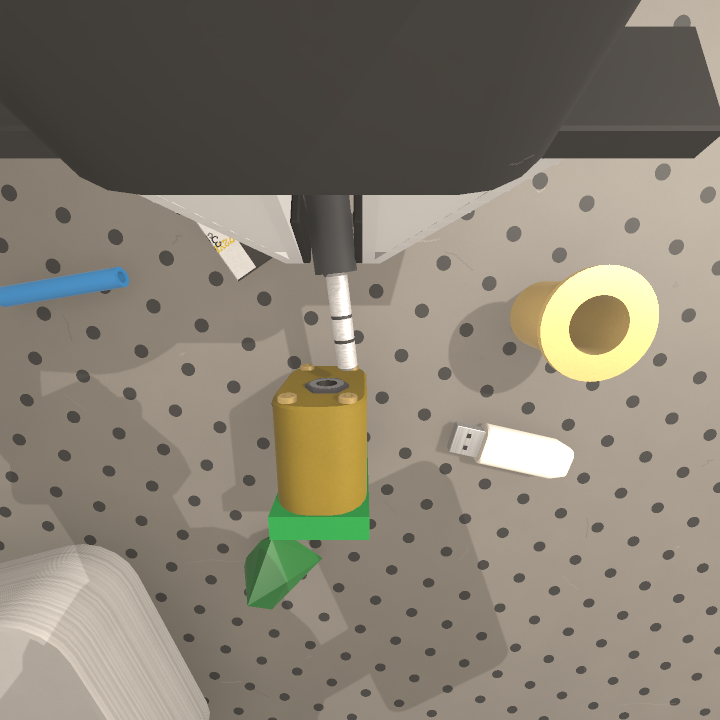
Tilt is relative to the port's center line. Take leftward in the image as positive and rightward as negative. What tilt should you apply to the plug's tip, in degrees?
6°

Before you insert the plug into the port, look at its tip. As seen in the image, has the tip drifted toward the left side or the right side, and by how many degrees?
The right side, 6 degrees

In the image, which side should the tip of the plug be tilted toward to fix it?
Left

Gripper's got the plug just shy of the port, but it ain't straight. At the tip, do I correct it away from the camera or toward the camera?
Toward

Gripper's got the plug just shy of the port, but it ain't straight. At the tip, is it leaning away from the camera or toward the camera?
Away

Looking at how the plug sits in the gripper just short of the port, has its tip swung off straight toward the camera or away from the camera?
Its tip has swung 4° away from the camera.

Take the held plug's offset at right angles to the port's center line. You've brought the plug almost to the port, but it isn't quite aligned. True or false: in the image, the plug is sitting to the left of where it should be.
False

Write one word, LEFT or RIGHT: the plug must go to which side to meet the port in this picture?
LEFT

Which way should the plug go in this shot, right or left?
It should go left.
